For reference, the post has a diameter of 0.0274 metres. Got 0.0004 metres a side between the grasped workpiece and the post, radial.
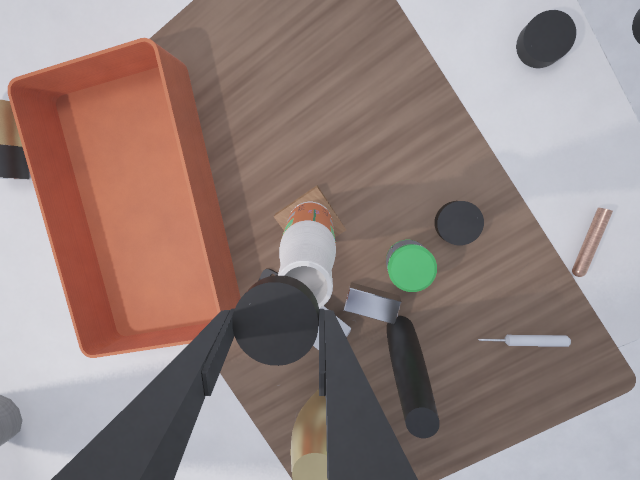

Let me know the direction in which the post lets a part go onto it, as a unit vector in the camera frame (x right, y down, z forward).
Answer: [0.00, -0.32, 0.95]
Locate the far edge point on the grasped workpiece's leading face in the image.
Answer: (274, 351)
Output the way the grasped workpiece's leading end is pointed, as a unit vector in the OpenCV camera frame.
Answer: [0.03, -0.12, 0.99]
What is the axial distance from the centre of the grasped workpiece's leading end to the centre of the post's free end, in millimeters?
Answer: 27.4
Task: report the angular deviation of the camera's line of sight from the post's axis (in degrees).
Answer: 26.9
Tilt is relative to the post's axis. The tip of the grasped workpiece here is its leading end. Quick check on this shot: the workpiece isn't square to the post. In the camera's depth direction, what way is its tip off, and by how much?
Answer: Away from the camera, 11.5°
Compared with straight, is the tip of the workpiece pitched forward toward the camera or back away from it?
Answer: The tip is pitched back away from the camera.
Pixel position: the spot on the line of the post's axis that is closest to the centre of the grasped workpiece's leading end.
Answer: (301, 318)
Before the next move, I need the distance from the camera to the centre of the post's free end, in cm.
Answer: 16.7 cm
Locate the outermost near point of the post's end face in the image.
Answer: (308, 262)
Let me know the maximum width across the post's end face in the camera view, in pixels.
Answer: 55
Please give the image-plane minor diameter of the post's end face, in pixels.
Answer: 49
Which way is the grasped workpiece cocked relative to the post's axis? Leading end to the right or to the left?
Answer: Right
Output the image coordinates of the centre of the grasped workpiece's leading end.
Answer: (279, 313)
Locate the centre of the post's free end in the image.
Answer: (304, 287)
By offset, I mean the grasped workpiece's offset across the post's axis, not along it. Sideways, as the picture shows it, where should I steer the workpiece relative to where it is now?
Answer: Further right
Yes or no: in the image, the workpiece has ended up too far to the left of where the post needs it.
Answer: Yes
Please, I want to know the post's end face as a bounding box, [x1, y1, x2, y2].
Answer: [276, 262, 331, 311]
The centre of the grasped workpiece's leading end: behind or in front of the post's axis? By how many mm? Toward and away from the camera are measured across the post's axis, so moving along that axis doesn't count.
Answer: 0.8 mm in front
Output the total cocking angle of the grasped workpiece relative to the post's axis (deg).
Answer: 12.0
